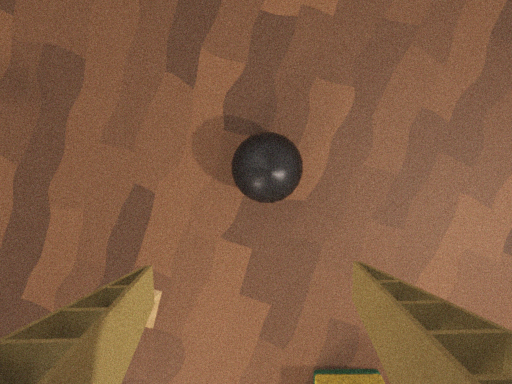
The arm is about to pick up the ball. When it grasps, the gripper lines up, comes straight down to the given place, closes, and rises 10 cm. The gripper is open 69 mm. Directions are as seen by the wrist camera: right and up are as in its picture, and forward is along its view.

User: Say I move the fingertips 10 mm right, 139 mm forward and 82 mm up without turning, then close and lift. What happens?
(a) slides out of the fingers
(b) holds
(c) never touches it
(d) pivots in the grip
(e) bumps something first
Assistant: c

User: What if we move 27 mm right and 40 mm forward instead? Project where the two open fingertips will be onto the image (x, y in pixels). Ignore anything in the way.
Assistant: [237, 263] and [392, 260]

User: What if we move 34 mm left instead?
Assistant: [56, 284] and [255, 280]

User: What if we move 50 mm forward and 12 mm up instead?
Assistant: [180, 234] and [326, 231]

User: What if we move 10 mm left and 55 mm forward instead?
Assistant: [161, 258] and [304, 255]

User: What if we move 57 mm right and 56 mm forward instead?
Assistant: [300, 258] and [442, 255]

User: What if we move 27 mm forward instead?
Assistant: [170, 269] and [337, 266]

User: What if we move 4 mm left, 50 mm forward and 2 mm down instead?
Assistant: [172, 264] and [319, 261]

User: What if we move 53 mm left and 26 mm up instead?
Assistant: [0, 207] and [200, 204]
